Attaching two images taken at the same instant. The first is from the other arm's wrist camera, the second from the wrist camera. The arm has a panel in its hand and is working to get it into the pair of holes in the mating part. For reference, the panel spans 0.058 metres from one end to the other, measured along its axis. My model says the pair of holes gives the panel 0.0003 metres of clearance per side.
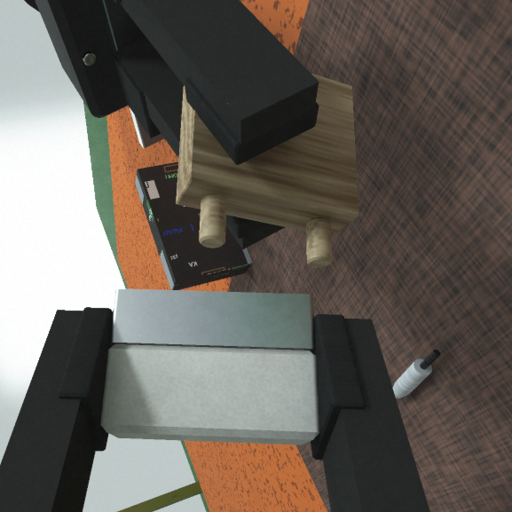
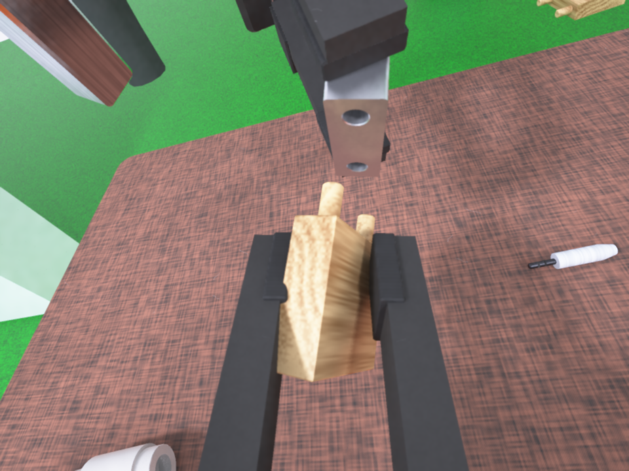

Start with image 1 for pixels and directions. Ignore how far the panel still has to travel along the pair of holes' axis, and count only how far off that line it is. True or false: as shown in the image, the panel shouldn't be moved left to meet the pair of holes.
False
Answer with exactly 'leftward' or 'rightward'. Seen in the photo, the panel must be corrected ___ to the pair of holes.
leftward
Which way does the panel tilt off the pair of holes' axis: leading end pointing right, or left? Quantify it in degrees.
0.7 deg left
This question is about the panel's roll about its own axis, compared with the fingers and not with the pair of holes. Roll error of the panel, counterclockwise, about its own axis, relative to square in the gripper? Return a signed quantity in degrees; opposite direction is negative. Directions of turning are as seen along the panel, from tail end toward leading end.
+24.5
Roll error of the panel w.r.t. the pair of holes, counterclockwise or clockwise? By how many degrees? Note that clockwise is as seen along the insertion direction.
19.8 deg counterclockwise
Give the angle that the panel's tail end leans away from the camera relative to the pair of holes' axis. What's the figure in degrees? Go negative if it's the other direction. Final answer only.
-3.8
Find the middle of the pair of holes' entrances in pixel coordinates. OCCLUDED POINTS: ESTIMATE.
[213, 304]
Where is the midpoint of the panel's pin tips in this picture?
[267, 253]
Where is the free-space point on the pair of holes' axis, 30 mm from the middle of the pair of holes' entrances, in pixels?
[216, 205]
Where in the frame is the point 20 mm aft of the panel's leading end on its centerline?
[268, 188]
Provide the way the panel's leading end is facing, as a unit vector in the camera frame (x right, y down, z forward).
[-0.04, 0.96, -0.27]
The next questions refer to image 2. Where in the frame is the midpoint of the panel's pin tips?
[351, 202]
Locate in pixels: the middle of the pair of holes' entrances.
[356, 145]
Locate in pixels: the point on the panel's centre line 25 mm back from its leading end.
[342, 270]
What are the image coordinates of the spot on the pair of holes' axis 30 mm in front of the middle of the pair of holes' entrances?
[350, 233]
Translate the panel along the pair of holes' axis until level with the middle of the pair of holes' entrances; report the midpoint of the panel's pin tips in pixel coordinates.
[354, 165]
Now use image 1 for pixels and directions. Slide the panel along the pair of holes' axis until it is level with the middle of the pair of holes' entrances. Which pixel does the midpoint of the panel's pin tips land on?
[268, 304]
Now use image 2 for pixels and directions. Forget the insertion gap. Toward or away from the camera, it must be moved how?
Toward the camera
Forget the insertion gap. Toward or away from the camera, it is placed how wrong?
Too far away from the camera
